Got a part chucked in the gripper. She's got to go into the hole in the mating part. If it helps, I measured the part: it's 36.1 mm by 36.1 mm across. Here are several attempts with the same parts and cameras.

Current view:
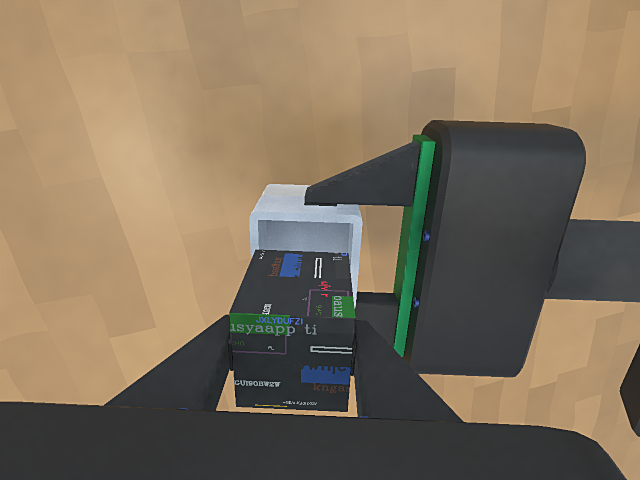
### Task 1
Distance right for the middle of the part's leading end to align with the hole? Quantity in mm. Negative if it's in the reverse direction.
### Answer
0

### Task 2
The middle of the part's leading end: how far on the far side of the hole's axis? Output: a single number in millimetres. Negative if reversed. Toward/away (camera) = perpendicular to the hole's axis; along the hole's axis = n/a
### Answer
0

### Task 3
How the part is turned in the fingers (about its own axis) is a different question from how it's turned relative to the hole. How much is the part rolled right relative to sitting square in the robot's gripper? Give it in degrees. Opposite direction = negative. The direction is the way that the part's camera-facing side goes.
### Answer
0

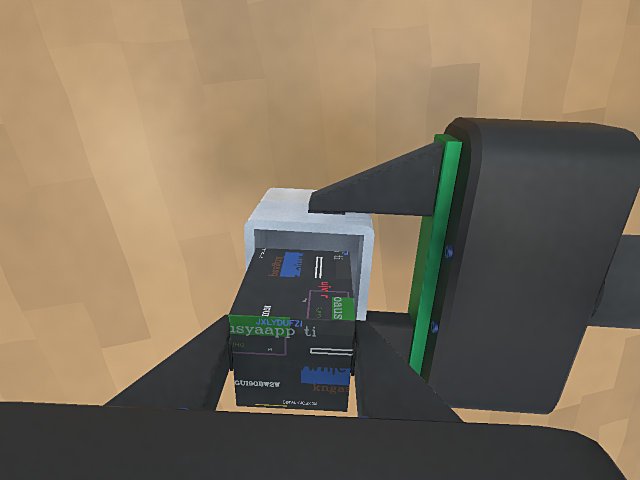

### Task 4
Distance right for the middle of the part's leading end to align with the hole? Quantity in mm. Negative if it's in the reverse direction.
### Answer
1

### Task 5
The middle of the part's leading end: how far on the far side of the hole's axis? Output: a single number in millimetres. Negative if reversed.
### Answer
4

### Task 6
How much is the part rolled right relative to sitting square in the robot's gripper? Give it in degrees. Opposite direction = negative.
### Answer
0

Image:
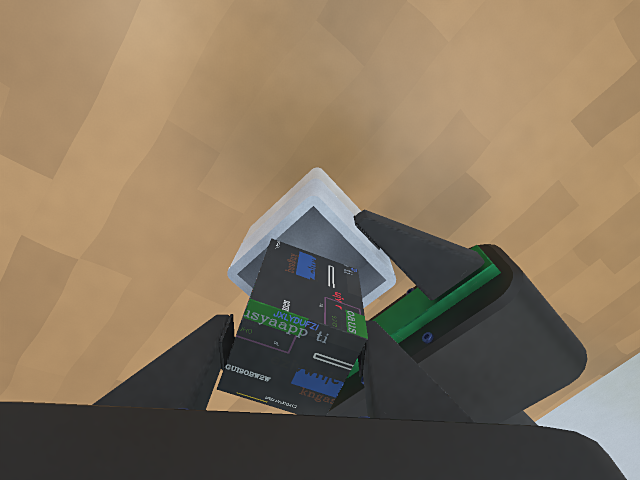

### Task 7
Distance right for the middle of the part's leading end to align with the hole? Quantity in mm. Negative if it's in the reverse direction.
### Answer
4

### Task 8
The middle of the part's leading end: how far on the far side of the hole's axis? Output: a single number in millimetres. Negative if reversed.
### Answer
7

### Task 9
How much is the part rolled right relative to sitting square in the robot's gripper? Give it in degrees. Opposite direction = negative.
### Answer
19

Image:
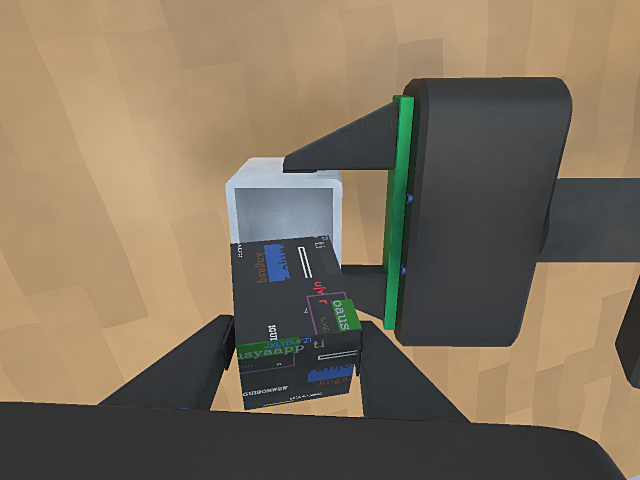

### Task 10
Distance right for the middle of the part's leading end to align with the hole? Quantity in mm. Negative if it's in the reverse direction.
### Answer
-2

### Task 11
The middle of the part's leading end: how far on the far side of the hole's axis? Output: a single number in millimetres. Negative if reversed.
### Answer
6

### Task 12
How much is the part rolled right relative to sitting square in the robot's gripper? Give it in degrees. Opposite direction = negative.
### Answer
2

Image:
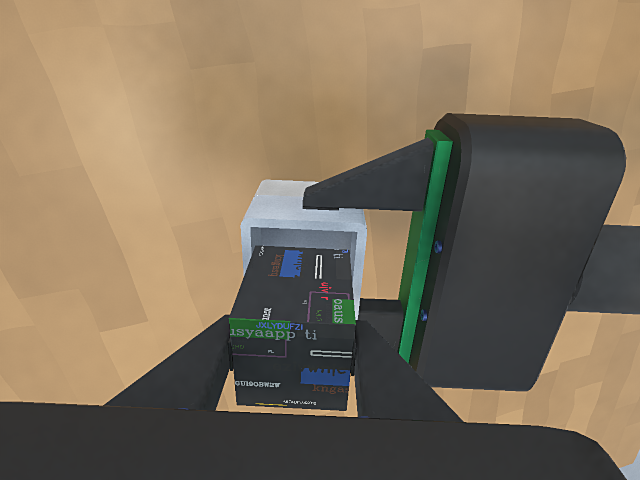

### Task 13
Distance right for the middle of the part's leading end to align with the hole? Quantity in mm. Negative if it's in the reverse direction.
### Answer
0

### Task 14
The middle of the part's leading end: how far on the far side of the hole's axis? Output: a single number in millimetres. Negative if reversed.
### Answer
1

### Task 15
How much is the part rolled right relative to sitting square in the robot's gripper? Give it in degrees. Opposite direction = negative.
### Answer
1

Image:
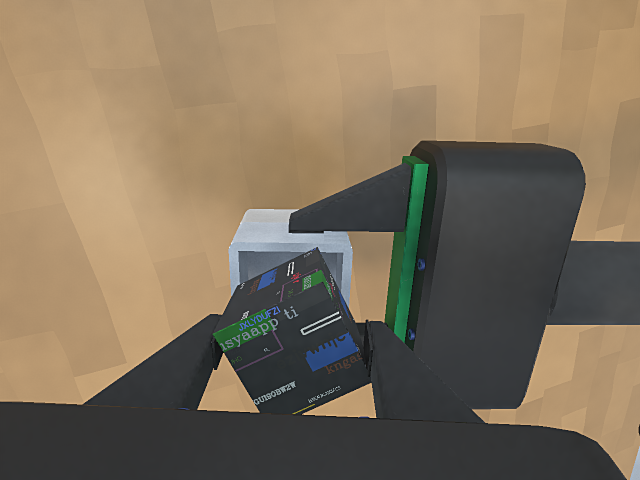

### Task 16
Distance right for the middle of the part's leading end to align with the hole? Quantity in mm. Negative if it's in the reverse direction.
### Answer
-3

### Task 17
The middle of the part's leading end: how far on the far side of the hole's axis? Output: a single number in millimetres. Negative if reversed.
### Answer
-1

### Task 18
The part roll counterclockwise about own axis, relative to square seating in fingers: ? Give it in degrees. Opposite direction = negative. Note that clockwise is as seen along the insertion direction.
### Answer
28

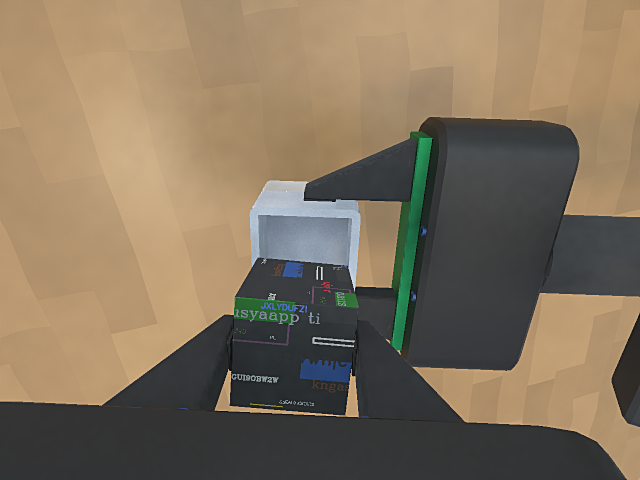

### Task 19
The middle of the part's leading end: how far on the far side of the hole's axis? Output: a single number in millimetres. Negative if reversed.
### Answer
6

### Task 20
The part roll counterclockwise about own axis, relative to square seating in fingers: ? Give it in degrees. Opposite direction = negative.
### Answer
-3

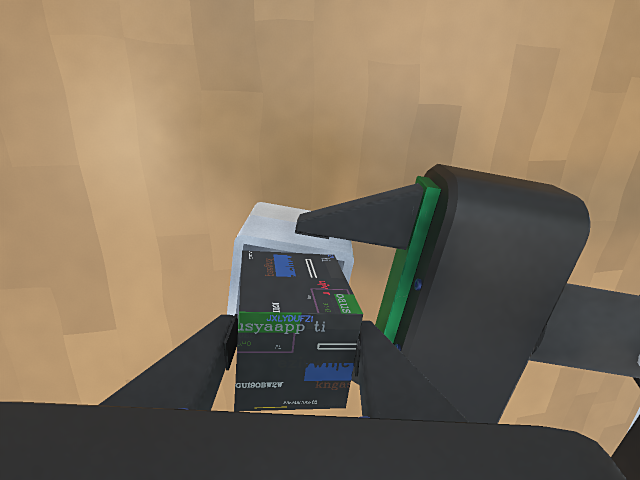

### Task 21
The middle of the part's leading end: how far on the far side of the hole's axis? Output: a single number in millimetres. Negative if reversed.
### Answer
-7

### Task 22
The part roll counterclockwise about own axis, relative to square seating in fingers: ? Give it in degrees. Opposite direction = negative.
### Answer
-5
